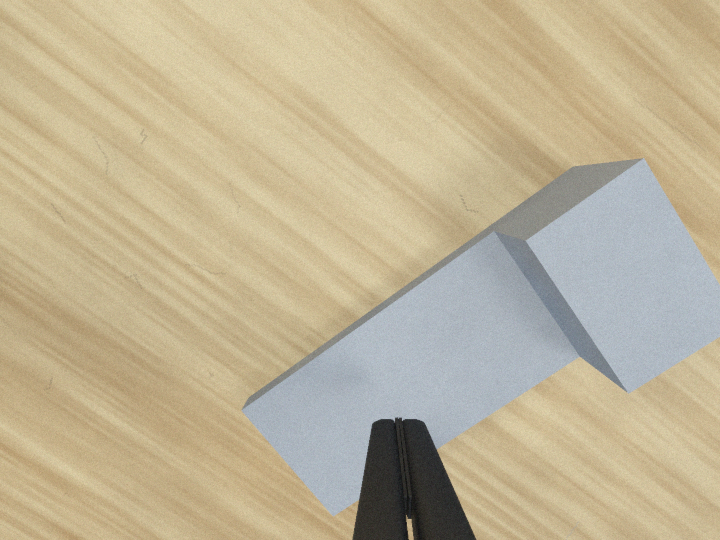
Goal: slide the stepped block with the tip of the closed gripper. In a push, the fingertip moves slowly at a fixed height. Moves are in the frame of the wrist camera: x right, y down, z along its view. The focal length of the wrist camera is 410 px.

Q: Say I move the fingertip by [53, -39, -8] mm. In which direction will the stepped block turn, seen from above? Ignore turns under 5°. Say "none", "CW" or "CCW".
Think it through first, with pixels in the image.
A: The push goes from [398, 427] to [589, 299].
In the image, it goes mostly right.
The center of mass is at [505, 321]. Projected to the push's height, it's at [527, 341].
The push's line passes through the center of mass.
Pushing right, through the center of mass, slides it with almost no turn.
Answer: none
